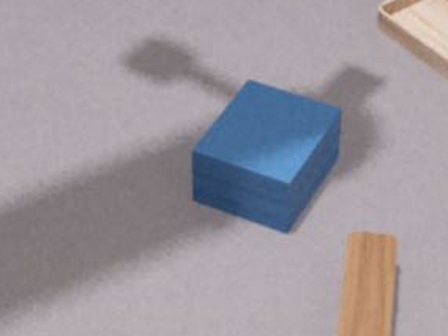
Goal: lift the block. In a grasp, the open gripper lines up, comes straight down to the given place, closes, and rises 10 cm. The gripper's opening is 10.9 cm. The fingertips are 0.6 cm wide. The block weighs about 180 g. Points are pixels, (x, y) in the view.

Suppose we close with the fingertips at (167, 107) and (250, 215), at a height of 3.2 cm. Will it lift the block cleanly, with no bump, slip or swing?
No.
